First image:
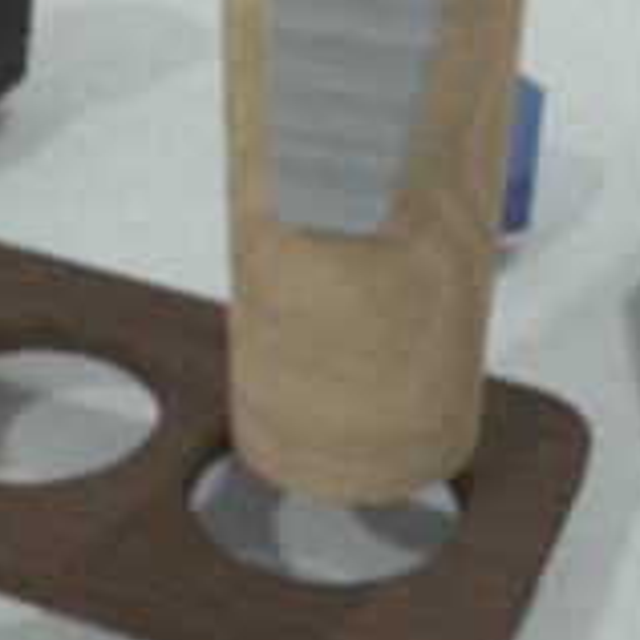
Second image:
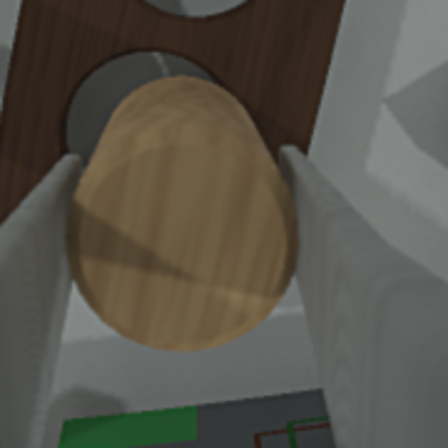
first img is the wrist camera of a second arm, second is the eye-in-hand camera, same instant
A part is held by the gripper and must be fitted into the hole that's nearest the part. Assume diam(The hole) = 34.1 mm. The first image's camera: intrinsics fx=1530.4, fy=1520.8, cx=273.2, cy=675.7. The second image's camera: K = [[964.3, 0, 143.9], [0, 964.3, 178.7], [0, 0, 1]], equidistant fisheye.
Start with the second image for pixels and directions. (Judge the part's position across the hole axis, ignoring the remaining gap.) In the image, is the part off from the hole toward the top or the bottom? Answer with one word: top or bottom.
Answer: bottom
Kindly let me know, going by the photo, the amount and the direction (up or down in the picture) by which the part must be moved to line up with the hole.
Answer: Up, 2.1 mm
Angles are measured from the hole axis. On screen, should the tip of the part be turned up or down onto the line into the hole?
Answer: up
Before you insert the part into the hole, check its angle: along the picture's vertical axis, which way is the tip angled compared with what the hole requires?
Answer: Down
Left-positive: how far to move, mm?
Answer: 5.9 mm
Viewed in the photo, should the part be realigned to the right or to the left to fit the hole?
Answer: Left
